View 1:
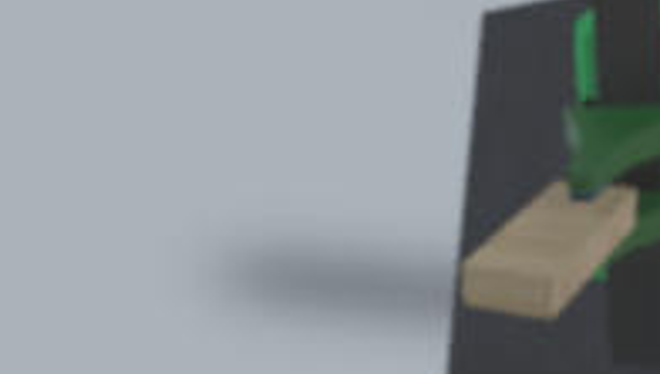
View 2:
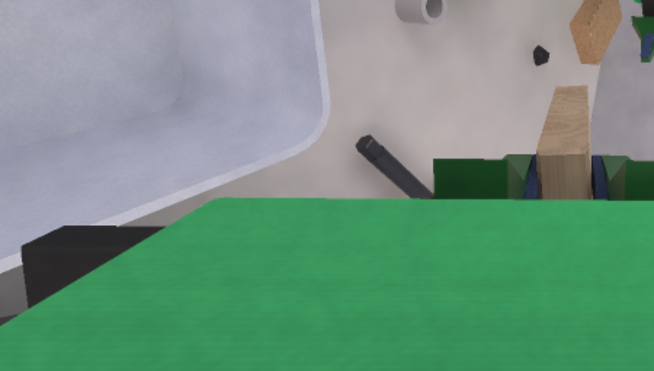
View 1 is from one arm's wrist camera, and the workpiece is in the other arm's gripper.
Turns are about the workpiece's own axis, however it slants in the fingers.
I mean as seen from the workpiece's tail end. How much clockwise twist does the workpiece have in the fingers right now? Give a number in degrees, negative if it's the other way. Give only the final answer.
-4

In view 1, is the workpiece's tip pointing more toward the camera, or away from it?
Toward
